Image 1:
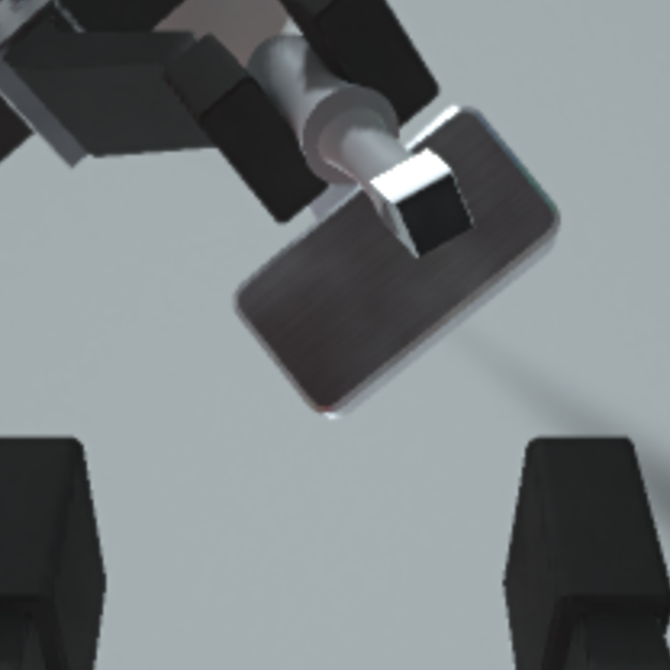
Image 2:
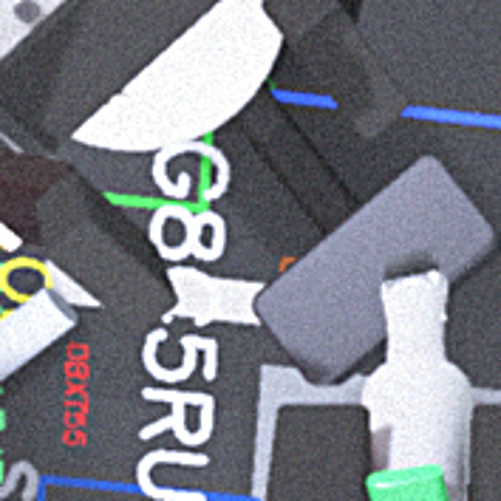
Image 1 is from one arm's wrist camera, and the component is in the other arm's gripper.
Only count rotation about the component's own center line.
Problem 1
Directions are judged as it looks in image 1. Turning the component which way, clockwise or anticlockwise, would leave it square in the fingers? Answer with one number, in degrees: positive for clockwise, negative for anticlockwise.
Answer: -11.0

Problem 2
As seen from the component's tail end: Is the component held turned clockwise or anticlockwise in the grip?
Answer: anticlockwise

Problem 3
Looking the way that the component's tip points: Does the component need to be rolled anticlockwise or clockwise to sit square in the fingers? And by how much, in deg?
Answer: 11.0° clockwise

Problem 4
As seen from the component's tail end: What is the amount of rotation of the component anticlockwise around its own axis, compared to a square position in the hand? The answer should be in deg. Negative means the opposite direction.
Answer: +11.0
